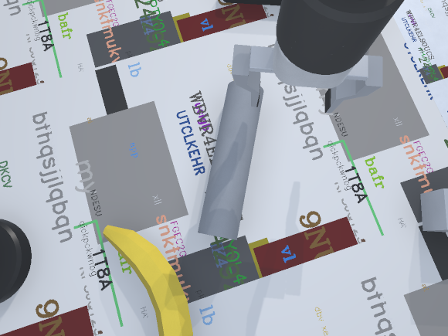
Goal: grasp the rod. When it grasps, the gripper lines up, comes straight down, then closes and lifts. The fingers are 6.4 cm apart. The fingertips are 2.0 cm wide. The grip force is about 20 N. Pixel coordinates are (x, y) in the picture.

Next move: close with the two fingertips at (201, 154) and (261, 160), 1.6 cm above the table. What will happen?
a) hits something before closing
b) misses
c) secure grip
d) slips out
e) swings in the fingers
c
